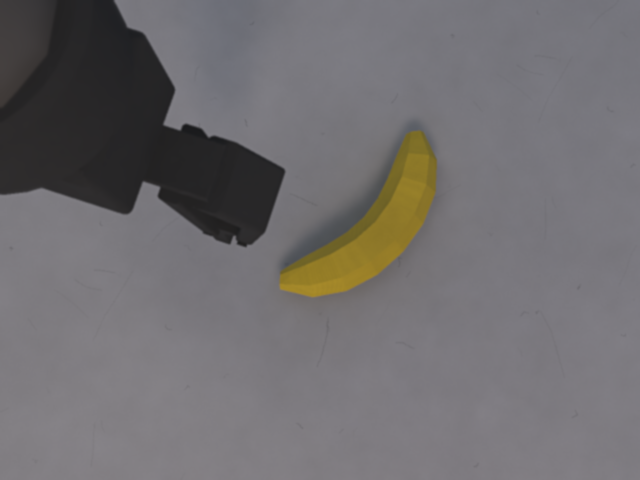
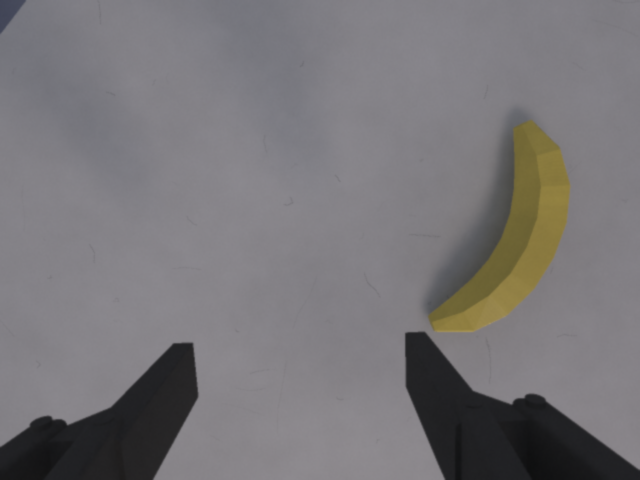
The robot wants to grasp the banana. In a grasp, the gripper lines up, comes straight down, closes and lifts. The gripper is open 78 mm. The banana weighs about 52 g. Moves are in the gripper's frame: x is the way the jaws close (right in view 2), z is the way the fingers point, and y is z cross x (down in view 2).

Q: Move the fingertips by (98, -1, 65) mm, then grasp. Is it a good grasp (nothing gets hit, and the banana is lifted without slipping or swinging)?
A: No

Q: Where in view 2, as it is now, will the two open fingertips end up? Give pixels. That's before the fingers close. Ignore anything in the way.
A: (417, 302) and (565, 295)
